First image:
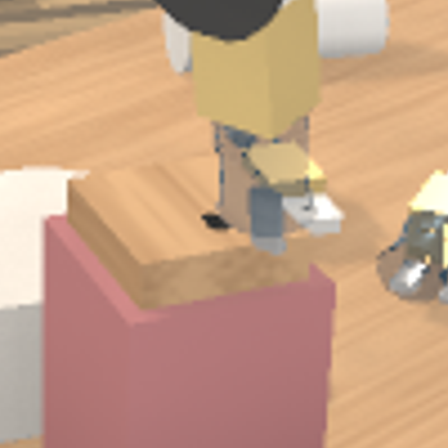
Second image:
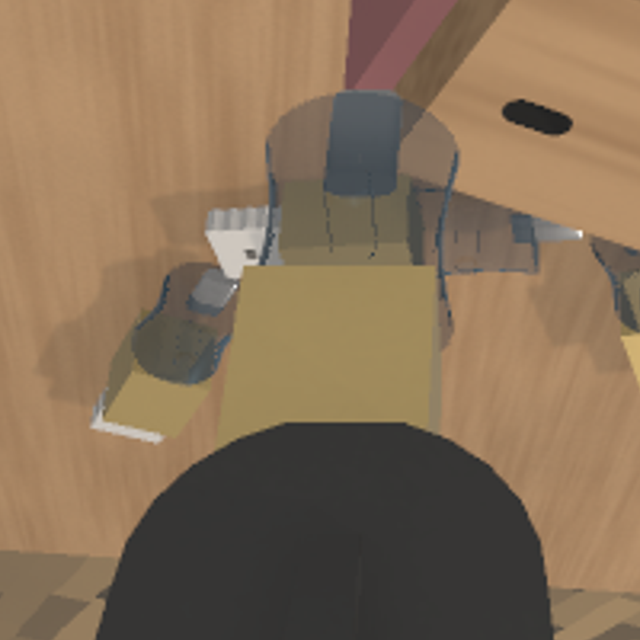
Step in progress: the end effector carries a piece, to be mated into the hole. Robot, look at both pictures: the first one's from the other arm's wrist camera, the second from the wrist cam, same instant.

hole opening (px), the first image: (215, 222)
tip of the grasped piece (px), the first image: (269, 246)
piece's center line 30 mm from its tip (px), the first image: (255, 61)
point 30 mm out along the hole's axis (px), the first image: (223, 31)
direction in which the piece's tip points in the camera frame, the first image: [0.11, 0.84, 0.52]
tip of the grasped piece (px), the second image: (367, 100)
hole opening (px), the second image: (537, 118)
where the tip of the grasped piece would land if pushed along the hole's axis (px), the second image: (369, 76)
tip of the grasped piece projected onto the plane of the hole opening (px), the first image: (268, 262)
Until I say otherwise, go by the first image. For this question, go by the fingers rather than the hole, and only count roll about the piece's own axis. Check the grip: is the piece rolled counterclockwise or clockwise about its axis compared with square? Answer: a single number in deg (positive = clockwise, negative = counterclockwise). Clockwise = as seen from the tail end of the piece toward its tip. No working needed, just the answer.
0
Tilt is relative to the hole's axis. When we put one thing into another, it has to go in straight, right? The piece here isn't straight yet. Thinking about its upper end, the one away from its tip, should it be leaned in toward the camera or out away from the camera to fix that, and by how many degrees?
Out away from the camera, 8 degrees.
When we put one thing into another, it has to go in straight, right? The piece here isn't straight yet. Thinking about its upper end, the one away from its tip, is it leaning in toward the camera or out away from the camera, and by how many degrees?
In toward the camera, 8 degrees.
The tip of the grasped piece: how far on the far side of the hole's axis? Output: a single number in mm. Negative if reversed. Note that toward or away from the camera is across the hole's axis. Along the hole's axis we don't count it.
-11.3
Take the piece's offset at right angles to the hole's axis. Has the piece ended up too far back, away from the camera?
No
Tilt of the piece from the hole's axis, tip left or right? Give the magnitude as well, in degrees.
right, 6 degrees
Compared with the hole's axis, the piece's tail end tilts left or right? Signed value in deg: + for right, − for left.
-6
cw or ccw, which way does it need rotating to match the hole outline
cw
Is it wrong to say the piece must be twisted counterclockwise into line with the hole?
Yes
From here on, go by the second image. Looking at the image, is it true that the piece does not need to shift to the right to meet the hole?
No
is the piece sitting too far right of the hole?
no
